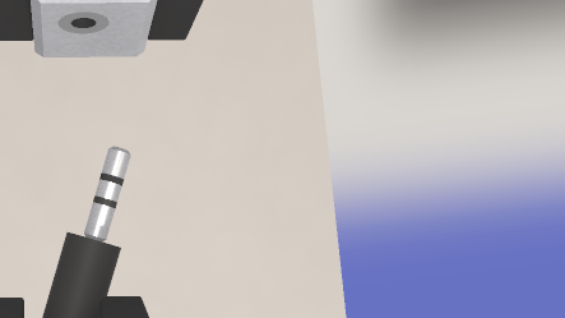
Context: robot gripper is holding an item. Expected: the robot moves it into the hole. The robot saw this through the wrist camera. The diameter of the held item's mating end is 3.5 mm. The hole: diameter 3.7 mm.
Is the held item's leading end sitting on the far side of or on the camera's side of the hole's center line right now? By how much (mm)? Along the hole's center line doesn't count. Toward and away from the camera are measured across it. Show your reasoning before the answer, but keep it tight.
Tip at (120, 148), hole at (83, 22)
Gap along the axis ≈ 18.1 mm
Pushed straight in, it lands at (119, 29)
Its miss has a component of 7.6 px away from the camera
Scale that way ≈ 2.82 px/mm
Offset = 7.6 / 2.82 = 2.7 mm
So: 2.7 mm to the far side
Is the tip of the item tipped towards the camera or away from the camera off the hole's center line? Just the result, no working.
towards
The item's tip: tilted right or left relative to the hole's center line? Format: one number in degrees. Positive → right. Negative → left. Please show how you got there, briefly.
Tip at (120, 148)
20 mm back along its center line: (82, 278)
If it were straight, that would be at (122, 282)
The difference has a component of 39.4 px left
At about 6.71 px/mm, that's 39.4 / 6.71 = 5.9 mm
Its rear end leans asin(5.9 / 20) = 17° that way, so its tip points right
So: 17
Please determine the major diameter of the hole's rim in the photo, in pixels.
25
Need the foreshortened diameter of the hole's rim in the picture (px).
11
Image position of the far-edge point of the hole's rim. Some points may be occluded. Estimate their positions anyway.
(83, 28)
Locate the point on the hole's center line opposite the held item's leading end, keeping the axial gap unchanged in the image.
(84, 144)
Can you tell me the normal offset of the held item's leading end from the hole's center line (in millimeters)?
5.9
